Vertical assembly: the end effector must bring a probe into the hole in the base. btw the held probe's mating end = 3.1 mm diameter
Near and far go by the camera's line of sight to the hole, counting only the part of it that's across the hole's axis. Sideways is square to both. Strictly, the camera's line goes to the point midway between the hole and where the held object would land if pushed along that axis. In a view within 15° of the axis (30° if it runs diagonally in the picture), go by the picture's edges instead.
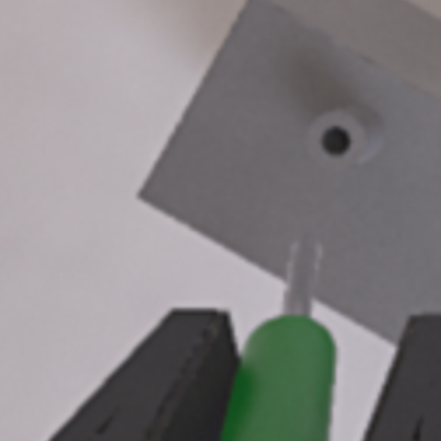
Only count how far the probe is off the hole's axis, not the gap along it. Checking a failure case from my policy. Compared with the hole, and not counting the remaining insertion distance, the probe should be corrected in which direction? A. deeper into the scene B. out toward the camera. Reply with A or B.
B

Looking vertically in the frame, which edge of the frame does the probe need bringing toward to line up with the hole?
The top edge

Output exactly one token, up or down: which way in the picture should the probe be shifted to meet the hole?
up

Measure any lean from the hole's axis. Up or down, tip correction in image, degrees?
Down 16°

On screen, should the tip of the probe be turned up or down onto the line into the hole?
down

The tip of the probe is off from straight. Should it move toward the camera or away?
toward

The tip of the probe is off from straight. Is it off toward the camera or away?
away
